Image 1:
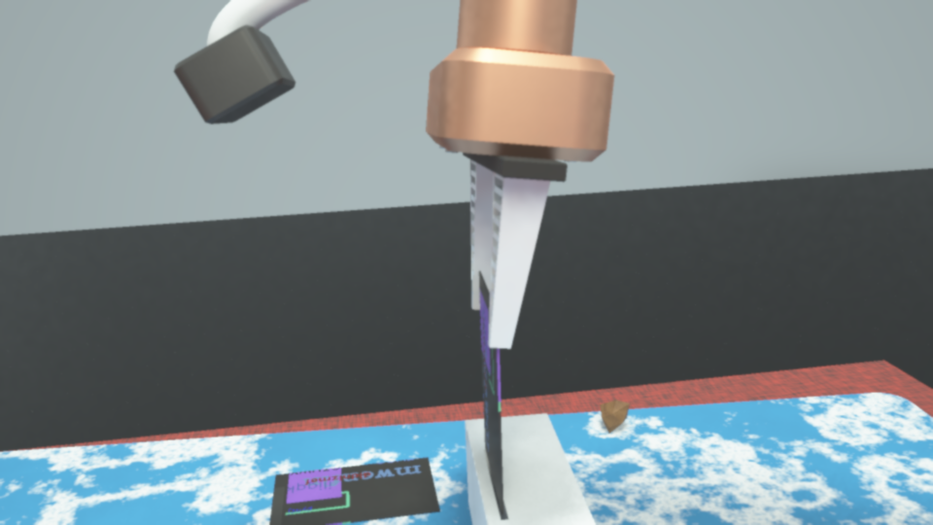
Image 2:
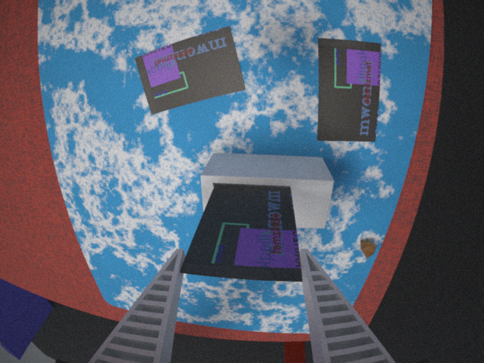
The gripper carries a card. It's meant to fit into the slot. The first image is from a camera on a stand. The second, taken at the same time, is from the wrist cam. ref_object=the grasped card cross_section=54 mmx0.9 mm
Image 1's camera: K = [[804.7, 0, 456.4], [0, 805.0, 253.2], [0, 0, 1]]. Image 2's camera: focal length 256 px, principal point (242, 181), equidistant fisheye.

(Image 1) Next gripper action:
It's lined up and straight, so slide it straight in.
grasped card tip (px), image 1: (493, 478)
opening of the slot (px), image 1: (495, 481)
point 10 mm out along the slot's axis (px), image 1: (494, 461)
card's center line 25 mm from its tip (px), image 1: (492, 426)
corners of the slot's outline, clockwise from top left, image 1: (483, 449), (490, 449), (508, 519), (500, 520)
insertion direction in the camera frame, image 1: [0.04, 0.96, 0.27]
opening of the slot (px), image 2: (251, 186)
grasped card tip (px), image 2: (252, 186)
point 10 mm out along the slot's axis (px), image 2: (250, 193)
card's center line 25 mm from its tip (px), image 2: (250, 205)
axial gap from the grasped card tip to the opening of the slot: 1.1 mm
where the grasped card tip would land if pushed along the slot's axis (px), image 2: (252, 185)
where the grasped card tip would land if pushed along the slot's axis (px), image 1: (493, 481)
